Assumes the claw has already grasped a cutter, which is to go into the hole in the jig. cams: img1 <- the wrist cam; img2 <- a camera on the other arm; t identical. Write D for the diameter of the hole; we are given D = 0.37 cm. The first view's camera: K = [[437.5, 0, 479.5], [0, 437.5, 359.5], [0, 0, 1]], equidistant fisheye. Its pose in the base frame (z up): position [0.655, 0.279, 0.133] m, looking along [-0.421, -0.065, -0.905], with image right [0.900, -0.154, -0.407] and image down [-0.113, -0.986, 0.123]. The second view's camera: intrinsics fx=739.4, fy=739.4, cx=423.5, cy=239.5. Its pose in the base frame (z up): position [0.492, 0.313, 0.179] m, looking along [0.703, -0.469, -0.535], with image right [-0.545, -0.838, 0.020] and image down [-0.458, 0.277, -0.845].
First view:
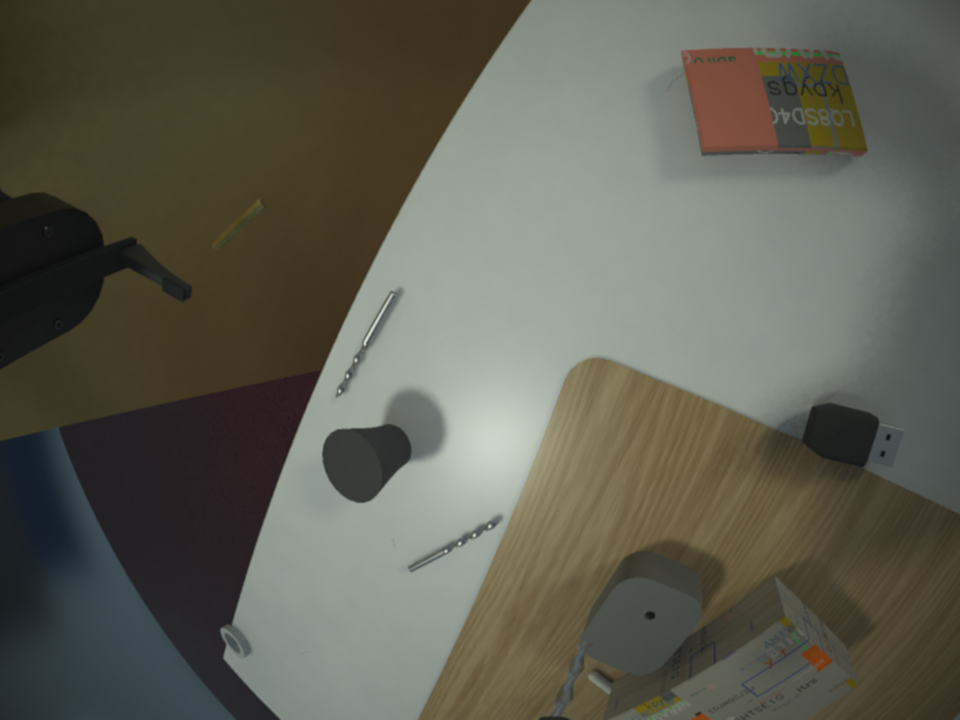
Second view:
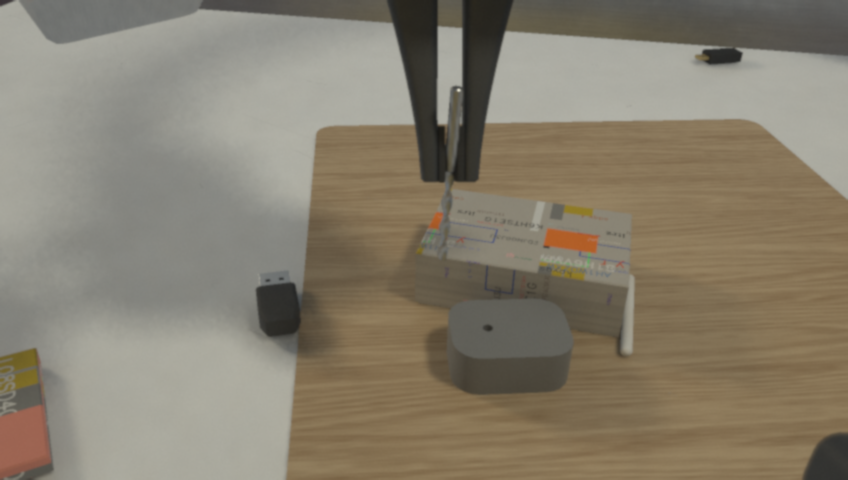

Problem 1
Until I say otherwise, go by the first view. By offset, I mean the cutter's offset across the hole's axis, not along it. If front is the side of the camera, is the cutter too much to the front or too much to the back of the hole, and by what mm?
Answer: Too much to the front, 26 mm.
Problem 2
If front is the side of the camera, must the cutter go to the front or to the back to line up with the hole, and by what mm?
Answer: To the back, 26 mm.
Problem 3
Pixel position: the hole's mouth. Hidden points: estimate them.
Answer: (650, 615)
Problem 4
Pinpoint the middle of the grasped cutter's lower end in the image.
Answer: (585, 643)
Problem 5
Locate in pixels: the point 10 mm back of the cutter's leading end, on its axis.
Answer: (573, 676)
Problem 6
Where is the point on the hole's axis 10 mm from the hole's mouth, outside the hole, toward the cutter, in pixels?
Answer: (646, 635)
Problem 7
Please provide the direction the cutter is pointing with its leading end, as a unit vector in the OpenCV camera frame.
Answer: [0.42, -0.16, 0.89]
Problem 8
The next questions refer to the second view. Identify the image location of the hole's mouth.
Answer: (487, 327)
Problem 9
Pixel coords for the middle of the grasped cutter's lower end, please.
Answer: (441, 258)
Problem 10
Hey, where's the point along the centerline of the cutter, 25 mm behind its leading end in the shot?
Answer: (448, 180)
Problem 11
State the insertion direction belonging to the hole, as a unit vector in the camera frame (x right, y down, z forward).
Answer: [-0.02, 0.84, 0.54]
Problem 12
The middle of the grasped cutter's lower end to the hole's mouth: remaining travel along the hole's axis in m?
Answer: 0.045 m
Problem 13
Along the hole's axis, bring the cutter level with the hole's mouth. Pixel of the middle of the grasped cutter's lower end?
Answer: (437, 374)
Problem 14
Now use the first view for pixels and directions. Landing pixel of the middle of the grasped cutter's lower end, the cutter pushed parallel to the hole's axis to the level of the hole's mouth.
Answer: (616, 544)
